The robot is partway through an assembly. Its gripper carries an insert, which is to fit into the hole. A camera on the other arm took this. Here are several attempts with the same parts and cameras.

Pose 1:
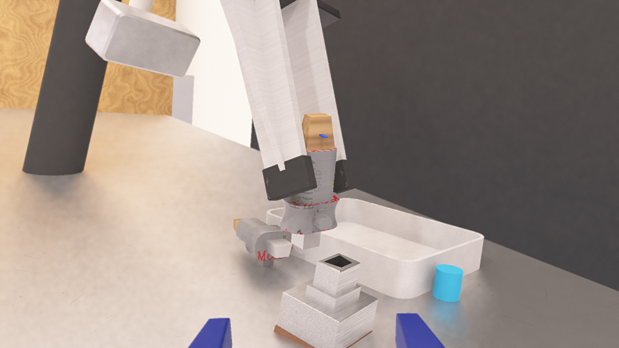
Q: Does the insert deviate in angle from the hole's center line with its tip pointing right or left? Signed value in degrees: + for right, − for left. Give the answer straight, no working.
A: +5

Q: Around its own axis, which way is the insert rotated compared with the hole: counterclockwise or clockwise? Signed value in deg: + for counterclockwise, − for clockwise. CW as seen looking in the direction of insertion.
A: -23

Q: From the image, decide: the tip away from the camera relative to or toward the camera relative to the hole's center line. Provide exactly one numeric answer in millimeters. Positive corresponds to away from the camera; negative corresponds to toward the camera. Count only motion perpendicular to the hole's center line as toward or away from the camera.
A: +11.7

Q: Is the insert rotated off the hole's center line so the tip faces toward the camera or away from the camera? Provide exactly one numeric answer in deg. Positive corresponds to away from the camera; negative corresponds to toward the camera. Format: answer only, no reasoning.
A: +6

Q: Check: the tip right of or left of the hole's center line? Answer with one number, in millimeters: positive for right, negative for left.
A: -17.6
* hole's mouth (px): (339, 261)
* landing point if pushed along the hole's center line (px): (306, 246)
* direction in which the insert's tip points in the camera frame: [-0.08, 0.94, 0.33]
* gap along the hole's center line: 0.9 mm

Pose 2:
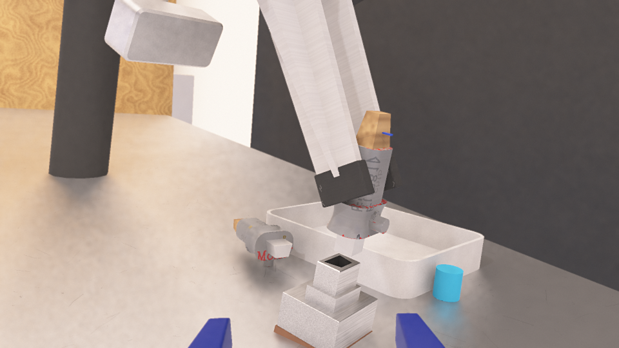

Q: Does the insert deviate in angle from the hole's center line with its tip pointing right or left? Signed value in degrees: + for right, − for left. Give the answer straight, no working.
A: -1

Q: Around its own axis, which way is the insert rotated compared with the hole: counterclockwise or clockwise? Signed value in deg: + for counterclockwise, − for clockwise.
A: 0

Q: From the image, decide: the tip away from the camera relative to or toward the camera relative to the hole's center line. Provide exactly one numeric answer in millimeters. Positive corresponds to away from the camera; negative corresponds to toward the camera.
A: -2.2

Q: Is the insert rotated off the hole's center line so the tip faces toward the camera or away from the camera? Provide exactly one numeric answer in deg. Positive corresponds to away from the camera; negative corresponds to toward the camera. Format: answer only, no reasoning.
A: 0

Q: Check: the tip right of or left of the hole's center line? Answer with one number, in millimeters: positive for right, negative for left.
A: +3.6
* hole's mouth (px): (339, 261)
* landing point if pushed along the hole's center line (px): (346, 265)
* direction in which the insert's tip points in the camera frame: [-0.18, 0.96, 0.24]
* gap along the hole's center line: 7.4 mm

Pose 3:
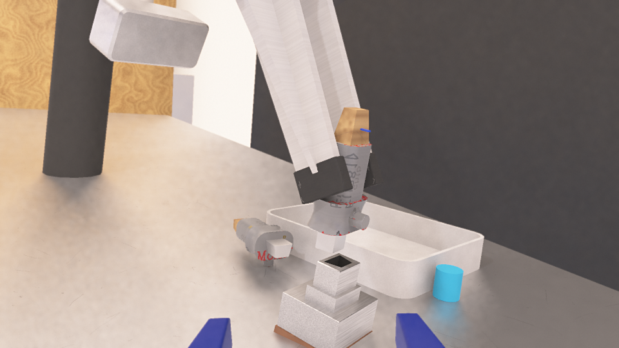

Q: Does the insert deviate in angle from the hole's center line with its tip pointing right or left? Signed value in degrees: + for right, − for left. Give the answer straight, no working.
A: 0

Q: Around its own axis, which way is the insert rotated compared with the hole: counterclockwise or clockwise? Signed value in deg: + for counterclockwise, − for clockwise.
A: 0

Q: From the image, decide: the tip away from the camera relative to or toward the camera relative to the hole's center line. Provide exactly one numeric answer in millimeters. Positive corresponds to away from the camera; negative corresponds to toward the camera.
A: -2.8

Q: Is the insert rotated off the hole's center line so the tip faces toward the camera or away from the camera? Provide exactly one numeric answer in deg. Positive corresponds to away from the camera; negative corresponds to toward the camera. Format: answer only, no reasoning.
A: +1

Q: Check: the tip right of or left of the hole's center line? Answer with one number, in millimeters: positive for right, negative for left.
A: -5.4
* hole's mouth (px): (339, 261)
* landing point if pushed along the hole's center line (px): (328, 261)
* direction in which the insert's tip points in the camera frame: [-0.16, 0.96, 0.24]
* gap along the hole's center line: 7.2 mm

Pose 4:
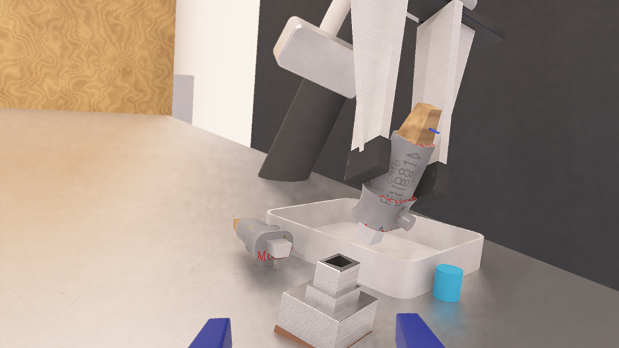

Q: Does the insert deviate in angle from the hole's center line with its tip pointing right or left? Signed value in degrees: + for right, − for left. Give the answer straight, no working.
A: -12

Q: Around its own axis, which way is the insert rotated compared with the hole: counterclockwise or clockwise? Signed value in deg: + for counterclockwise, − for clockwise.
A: -4

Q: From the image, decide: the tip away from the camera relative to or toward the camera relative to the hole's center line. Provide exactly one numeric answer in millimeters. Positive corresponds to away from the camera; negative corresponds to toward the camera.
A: -5.4

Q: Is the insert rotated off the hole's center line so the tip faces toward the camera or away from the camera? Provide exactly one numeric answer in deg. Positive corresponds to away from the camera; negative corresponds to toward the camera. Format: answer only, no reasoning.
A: +6

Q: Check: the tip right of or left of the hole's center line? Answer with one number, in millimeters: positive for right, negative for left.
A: +11.2
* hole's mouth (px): (339, 261)
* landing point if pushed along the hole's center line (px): (361, 271)
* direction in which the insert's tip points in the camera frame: [-0.35, 0.87, 0.34]
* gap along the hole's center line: 16.4 mm

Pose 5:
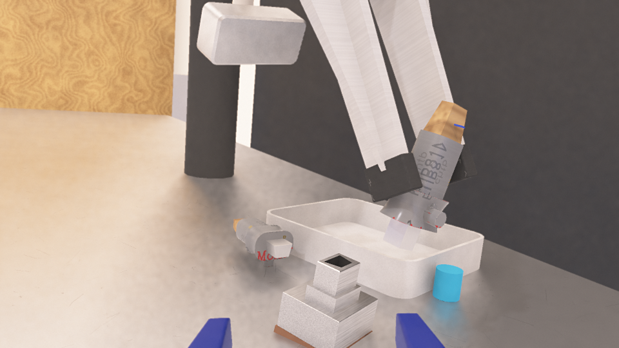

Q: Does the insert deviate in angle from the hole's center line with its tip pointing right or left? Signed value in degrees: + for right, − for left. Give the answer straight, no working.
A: -9

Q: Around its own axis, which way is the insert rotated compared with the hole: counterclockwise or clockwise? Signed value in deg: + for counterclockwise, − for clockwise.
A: -17

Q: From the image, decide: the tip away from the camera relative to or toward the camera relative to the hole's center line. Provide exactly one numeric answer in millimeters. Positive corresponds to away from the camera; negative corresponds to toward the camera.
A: -9.8

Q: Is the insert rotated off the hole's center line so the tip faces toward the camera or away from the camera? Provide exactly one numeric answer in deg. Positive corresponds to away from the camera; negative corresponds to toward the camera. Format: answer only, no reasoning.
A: -11

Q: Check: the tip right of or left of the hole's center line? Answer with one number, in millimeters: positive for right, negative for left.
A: +25.8
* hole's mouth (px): (339, 261)
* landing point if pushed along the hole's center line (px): (390, 282)
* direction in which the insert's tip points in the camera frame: [-0.35, 0.93, 0.06]
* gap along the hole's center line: 18.3 mm

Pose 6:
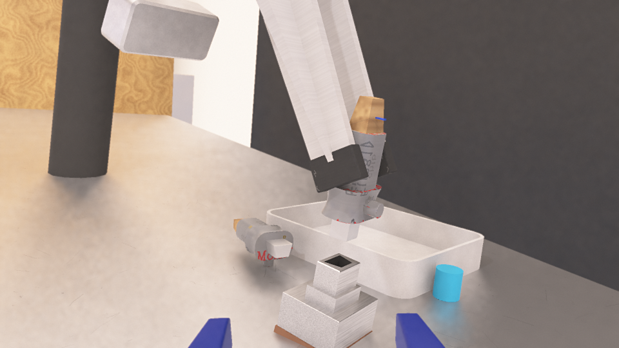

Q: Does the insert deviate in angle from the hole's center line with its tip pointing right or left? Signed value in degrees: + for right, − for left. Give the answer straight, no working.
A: 0

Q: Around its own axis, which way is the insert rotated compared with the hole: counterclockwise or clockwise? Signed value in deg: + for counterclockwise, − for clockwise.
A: 0

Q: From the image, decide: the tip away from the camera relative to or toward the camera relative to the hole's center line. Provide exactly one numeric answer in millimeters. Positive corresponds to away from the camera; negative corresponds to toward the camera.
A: 0.0

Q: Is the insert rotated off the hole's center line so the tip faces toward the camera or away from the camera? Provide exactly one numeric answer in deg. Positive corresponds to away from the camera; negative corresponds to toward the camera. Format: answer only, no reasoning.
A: 0

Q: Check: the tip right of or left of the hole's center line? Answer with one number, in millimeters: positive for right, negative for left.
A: 0.0
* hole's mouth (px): (339, 261)
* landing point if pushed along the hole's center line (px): (339, 261)
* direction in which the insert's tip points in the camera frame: [-0.17, 0.96, 0.23]
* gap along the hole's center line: 13.1 mm

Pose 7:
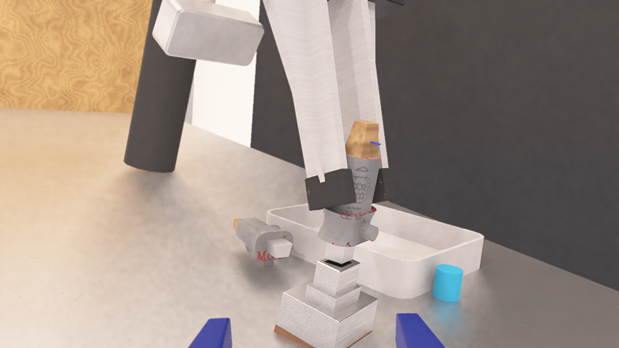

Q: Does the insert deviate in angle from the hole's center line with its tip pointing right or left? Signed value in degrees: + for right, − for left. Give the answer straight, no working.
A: 0

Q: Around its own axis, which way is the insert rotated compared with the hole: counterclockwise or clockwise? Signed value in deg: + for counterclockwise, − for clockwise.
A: 0

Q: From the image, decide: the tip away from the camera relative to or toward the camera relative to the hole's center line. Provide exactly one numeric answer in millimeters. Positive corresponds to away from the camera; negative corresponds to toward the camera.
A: 0.0

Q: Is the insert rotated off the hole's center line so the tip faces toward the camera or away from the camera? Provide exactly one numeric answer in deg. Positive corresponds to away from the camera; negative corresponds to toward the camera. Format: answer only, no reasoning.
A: 0

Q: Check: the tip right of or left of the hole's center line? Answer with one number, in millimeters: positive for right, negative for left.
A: -0.1
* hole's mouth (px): (339, 261)
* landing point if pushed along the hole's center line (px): (339, 261)
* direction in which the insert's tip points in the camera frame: [-0.17, 0.96, 0.23]
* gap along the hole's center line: 1.7 mm

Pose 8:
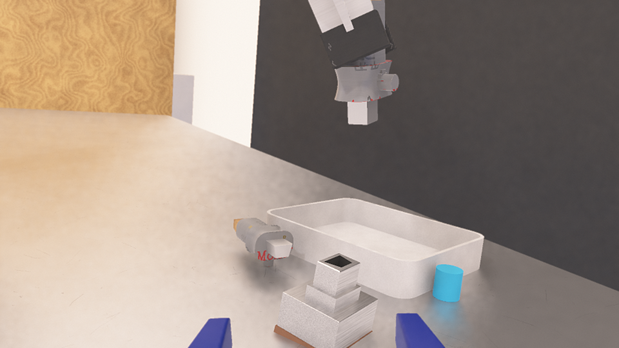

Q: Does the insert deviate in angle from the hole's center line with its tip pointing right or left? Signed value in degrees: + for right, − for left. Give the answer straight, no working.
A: +12

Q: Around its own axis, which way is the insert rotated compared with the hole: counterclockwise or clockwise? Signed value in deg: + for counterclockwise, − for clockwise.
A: +2

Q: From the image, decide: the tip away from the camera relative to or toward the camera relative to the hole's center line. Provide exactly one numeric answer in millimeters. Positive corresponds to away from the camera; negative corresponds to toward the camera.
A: +0.8

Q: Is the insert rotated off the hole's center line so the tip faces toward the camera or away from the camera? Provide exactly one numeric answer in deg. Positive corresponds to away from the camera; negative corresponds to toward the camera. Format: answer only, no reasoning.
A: +6

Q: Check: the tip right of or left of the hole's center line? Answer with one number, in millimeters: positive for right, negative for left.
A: -1.3
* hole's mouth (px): (339, 261)
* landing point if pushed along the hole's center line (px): (336, 260)
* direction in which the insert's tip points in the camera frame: [0.05, 0.95, 0.30]
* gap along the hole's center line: 69.9 mm
